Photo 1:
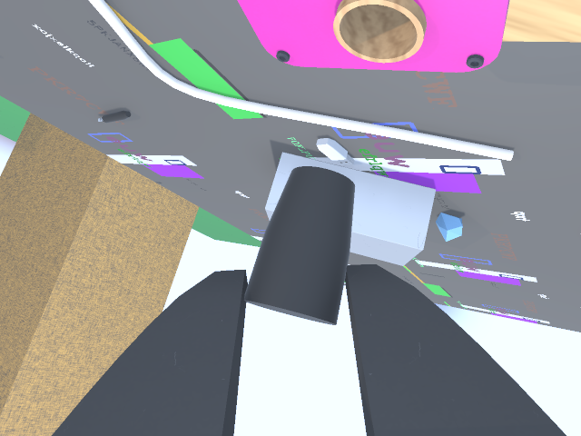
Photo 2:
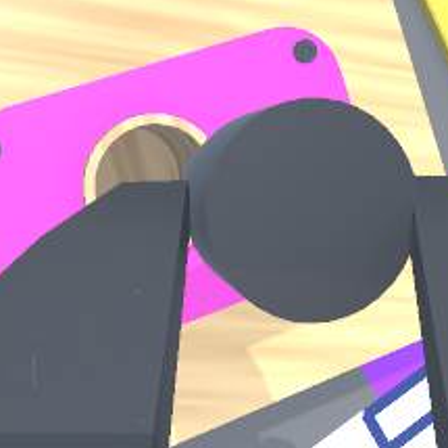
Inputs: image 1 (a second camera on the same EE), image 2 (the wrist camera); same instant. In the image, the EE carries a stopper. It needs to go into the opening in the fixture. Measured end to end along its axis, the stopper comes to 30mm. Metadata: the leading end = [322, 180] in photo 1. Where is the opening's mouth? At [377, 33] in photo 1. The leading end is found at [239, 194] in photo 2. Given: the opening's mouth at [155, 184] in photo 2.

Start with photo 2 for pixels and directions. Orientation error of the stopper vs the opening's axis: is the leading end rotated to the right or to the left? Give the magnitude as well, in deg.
Right, 1 deg

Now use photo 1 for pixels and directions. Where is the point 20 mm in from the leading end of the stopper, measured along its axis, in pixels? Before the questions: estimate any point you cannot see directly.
[301, 265]

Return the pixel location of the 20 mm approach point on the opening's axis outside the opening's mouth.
[358, 104]

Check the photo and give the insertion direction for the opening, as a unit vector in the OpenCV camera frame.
[0.27, -0.93, 0.24]

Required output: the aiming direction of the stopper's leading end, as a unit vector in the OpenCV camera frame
[0.25, -0.94, 0.25]

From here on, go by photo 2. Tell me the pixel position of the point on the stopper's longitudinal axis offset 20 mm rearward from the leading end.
[285, 203]

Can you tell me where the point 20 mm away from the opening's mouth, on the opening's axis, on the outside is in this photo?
[180, 189]

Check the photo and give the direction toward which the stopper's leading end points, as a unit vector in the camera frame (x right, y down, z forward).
[-0.28, 0.08, 0.96]

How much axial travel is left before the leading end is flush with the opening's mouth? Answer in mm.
40.6 mm

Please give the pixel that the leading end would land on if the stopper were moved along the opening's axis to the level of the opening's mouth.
[175, 182]

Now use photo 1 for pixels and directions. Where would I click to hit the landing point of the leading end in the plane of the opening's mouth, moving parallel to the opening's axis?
[364, 31]
